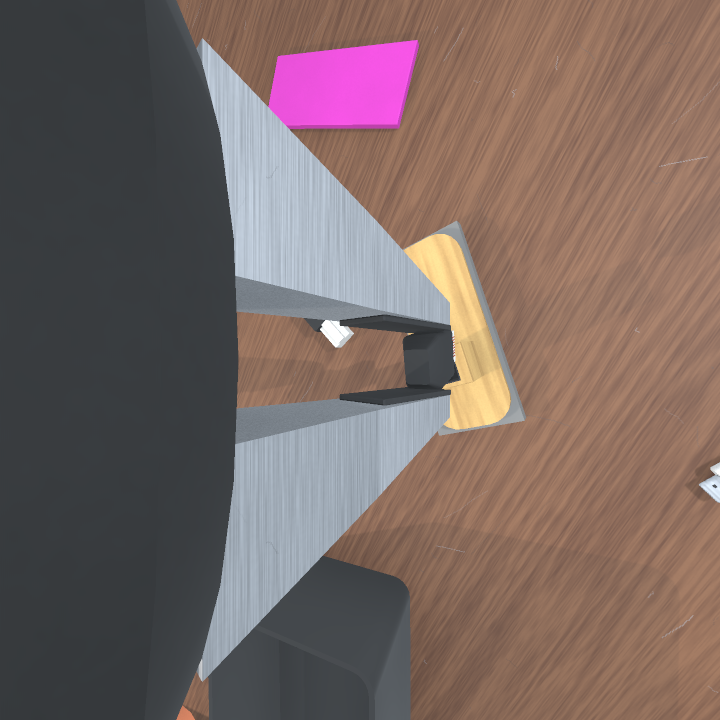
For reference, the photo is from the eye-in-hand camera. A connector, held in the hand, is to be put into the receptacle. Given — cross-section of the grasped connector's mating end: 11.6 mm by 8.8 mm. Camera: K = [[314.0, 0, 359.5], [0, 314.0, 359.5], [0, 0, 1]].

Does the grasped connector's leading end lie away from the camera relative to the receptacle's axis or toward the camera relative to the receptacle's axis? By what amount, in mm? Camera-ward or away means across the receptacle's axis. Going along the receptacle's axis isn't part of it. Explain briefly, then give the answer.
Tip at [446, 345], receptacle at [446, 367]
Gap along the axis ≈ 7.6 mm
Pushed straight in, it lands at [451, 345]
Its miss has a component of 9.7 px toward the camera
Scale that way ≈ 2.44 px/mm
Offset = 9.7 / 2.44 = 4.0 mm
Final answer: 4.0 mm toward

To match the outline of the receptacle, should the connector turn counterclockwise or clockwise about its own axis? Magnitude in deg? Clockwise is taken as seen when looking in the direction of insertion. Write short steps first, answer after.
Across its tip, its midline runs from [445, 330] to [447, 360]
Matched to the receptacle, that would run from [441, 331] to [451, 359]
So it's rolled about 17° clockwise
Final answer: 17 degrees counterclockwise

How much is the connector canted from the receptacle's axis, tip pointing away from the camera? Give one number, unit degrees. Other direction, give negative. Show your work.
Tip at [446, 345]
30 mm back along its center line: [423, 362]
If it were straight, that would be at [418, 348]
The difference has a component of 1.9 px toward the camera
At about 3.13 px/mm, that's 1.9 / 3.13 = 0.6 mm
Its tail end leans asin(0.6 / 30) = 1° that way, so its tip points away from the camera
Final answer: 1

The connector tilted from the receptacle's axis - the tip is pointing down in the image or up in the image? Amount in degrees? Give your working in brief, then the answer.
Tip at [446, 345]
30 mm back along its center line: [423, 362]
If it were straight, that would be at [418, 348]
The difference has a component of 14.2 px down in the image
At about 3.28 px/mm, that's 14.2 / 3.28 = 4.3 mm
Its tail end leans asin(4.3 / 30) = 8° that way, so its tip points up in the image
Final answer: 8 degrees up

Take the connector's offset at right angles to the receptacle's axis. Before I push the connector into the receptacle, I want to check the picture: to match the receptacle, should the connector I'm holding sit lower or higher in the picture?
lower
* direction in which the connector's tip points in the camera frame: [0.46, -0.21, 0.86]
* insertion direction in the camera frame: [0.52, -0.07, 0.85]
